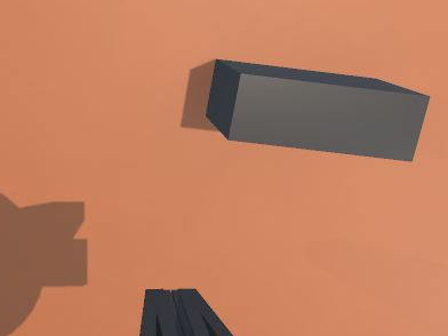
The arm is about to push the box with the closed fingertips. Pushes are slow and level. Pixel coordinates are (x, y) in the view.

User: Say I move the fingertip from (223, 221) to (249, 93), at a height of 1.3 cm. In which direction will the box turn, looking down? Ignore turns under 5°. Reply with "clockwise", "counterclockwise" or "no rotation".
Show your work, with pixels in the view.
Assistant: In the view, it goes mostly up.
The center of mass is at (307, 107).
The push's line passes left of the center of mass.
Pushing up, left of the center of mass, turns it clockwise.
Answer: clockwise
